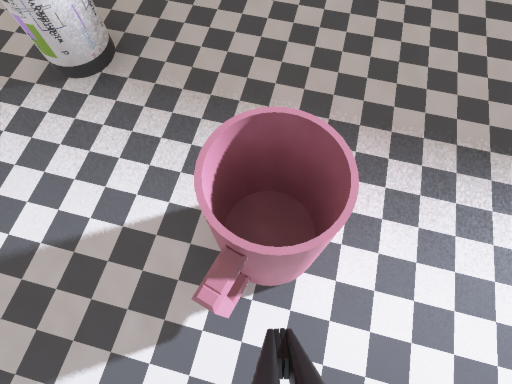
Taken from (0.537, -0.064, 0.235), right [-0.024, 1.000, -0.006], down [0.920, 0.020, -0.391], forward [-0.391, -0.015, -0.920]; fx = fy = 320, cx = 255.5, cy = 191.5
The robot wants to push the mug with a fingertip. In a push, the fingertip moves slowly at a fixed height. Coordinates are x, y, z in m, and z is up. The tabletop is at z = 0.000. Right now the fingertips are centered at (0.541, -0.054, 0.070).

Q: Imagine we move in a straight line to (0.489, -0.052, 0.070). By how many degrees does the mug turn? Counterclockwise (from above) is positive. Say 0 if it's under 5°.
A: 7
